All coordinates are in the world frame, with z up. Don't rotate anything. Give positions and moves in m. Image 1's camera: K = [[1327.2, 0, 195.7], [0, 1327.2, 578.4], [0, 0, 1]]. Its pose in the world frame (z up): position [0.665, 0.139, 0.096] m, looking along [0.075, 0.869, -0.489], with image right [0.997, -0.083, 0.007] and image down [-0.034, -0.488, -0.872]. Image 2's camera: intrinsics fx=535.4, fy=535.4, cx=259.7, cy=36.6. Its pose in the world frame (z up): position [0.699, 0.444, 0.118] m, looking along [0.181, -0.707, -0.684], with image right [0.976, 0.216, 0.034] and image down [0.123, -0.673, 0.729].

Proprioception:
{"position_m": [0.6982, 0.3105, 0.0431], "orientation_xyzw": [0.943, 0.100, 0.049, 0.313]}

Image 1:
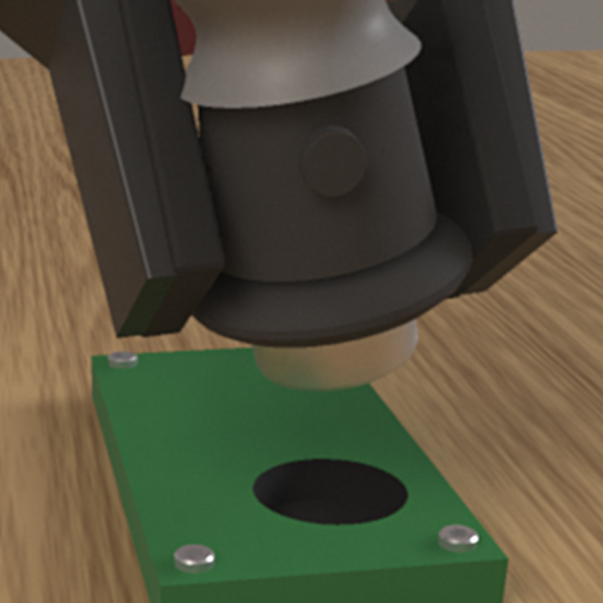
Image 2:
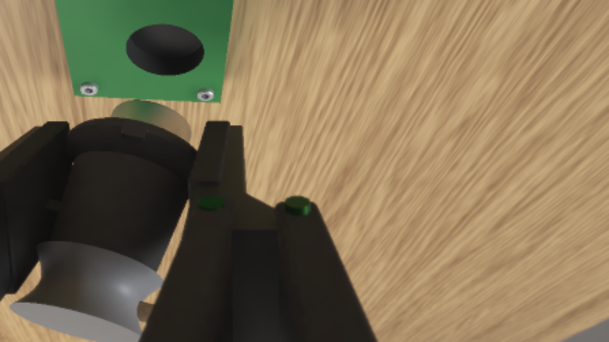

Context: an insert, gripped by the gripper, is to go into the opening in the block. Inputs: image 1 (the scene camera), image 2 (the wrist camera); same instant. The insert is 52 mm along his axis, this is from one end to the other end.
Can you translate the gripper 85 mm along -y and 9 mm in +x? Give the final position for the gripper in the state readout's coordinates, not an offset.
[0.7072, 0.2255, 0.0431]

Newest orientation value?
[0.943, 0.100, 0.049, 0.313]

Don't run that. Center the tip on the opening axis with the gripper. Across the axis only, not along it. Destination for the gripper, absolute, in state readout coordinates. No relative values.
[0.6993, 0.3145, 0.0431]
